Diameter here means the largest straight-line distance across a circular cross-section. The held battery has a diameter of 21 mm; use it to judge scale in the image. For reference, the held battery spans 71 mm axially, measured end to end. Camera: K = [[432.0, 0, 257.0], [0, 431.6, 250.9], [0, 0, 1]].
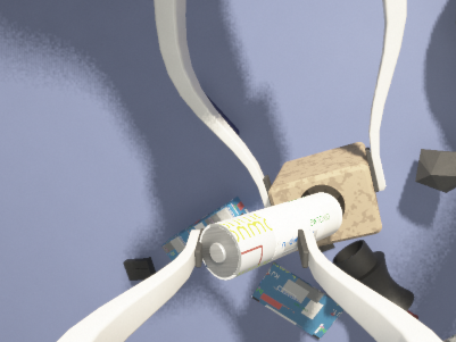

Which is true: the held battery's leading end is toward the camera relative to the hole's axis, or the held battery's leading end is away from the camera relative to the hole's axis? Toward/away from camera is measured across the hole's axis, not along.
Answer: away
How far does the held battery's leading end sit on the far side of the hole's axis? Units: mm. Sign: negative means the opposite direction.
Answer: 1.3
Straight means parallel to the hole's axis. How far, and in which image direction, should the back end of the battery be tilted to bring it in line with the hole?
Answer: 29° to the right
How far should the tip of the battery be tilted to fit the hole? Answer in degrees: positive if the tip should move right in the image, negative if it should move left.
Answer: -29°
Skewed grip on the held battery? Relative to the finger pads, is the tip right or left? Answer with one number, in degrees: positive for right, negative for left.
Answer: 40
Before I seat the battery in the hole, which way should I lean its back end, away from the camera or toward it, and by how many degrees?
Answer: Away from the camera, by 2 degrees.
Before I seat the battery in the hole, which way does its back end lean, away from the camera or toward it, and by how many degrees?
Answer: Toward the camera, by 2 degrees.
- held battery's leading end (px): (323, 214)
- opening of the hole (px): (321, 207)
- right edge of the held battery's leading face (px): (342, 220)
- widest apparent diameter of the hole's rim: 47 px
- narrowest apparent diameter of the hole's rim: 44 px
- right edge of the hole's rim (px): (344, 210)
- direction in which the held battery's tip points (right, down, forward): [0.64, -0.26, 0.72]
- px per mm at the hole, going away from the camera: 2.0
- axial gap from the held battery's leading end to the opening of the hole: 6.3 mm
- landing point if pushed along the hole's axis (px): (323, 210)
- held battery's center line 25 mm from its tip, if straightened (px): (320, 234)
